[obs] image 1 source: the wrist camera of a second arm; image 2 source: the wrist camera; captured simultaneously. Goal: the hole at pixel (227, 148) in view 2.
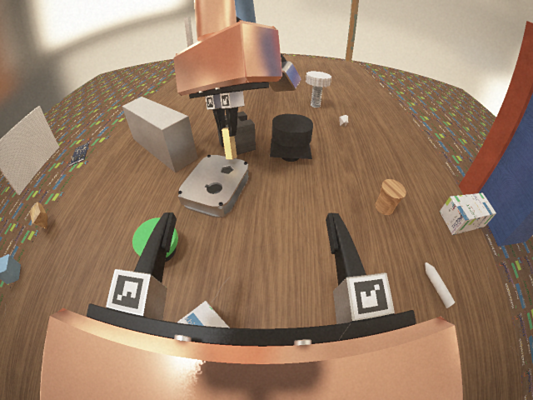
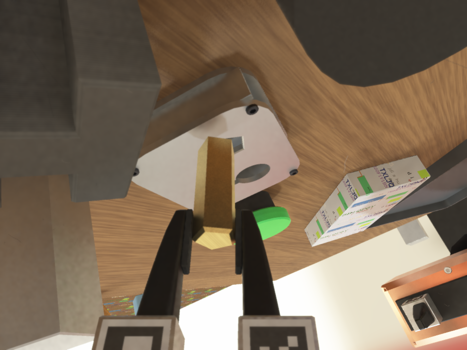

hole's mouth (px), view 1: (227, 169)
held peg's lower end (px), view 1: (231, 158)
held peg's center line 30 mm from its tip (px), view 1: (228, 133)
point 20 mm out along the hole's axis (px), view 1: (225, 155)
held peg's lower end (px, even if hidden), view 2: (217, 146)
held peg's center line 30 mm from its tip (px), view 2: (215, 219)
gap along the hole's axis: 6 mm
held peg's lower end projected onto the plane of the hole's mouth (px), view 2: (212, 133)
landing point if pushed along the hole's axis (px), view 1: (231, 162)
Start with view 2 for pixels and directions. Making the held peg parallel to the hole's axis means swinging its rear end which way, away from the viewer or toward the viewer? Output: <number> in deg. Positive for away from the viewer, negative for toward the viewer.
14.9
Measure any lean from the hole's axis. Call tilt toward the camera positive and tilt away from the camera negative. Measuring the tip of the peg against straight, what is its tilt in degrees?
-14.9°
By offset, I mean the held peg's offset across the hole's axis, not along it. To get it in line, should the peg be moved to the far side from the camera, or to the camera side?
To the far side from the camera, 13 mm.
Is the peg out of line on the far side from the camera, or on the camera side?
On the camera side, 13 mm.
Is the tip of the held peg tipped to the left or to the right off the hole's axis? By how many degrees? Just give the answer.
right, 14.7 deg
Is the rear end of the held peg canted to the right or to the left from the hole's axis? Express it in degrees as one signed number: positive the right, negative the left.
-14.7
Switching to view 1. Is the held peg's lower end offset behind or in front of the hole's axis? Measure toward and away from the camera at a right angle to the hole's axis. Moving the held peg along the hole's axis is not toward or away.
behind
